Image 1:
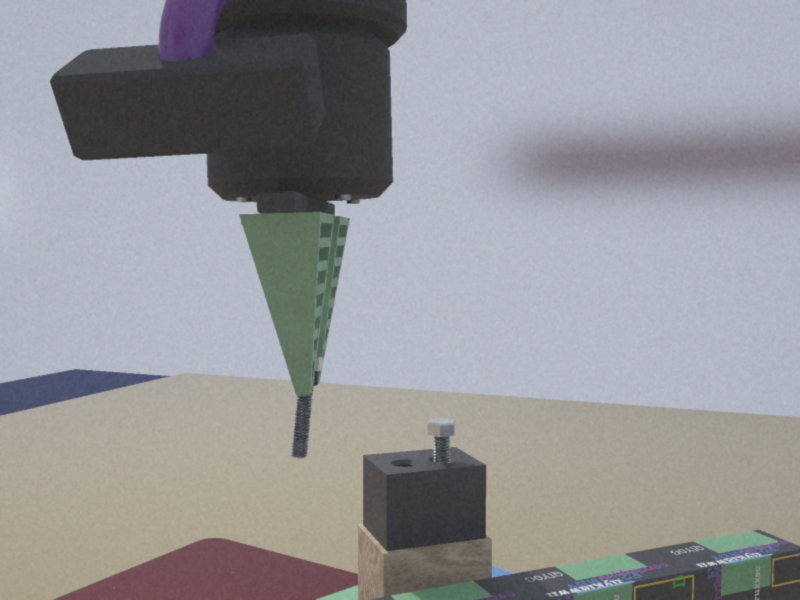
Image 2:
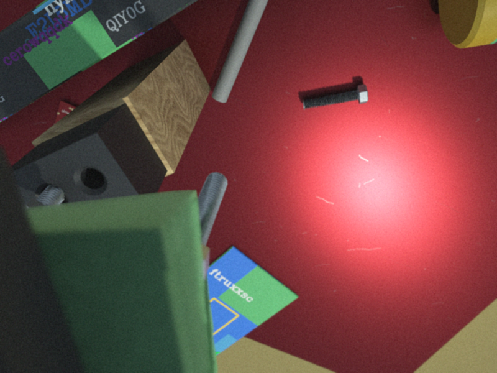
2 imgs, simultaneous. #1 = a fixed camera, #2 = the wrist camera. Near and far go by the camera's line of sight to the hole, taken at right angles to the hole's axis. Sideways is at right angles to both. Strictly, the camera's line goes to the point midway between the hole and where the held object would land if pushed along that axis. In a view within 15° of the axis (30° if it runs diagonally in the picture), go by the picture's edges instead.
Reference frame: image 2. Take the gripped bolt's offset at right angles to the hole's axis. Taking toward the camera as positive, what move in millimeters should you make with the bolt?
-19.7 mm

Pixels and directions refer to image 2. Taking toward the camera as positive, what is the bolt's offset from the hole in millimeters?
19.7 mm

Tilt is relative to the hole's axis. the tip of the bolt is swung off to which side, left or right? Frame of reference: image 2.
right

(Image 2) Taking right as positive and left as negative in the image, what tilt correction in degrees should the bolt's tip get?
-3°

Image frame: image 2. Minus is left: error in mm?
31.0 mm

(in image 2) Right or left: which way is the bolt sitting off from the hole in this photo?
right

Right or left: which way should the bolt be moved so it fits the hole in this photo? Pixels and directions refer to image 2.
left

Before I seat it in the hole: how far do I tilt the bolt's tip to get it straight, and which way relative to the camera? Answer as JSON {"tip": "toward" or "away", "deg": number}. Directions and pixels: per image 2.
{"tip": "away", "deg": 5}

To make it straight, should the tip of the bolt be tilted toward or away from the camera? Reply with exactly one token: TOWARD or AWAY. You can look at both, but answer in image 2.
AWAY
